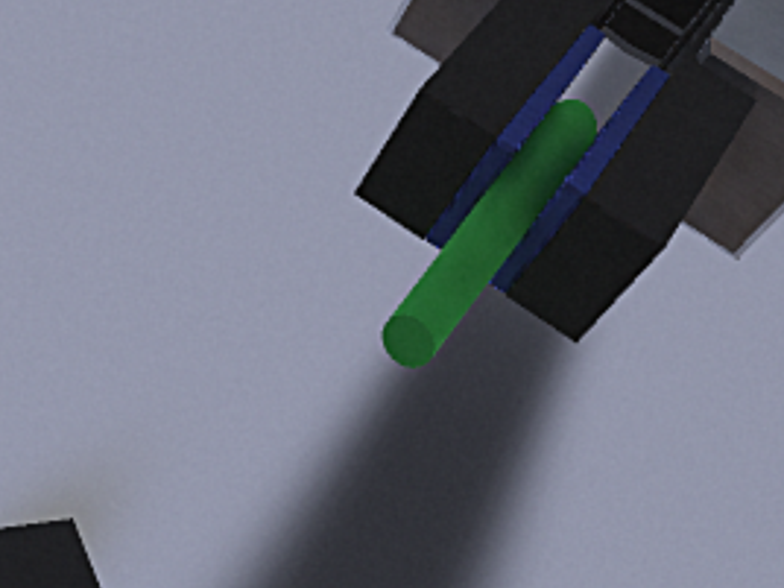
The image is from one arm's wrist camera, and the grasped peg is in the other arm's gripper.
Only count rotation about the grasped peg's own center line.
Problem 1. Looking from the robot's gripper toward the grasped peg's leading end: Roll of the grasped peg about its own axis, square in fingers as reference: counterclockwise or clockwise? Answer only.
clockwise
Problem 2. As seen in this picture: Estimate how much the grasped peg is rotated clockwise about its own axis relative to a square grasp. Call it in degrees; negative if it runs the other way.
-11
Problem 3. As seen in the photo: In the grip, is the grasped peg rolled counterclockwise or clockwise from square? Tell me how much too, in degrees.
counterclockwise, 11°
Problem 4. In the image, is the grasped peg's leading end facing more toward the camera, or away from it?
toward
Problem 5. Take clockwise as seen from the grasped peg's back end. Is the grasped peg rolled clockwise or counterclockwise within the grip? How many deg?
clockwise, 11°
